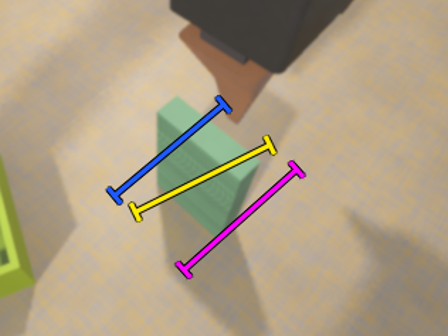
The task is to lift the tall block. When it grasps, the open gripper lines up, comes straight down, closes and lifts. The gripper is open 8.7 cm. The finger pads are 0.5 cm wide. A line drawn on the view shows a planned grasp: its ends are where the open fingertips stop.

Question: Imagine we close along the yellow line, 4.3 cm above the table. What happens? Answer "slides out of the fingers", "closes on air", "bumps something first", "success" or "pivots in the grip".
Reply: success
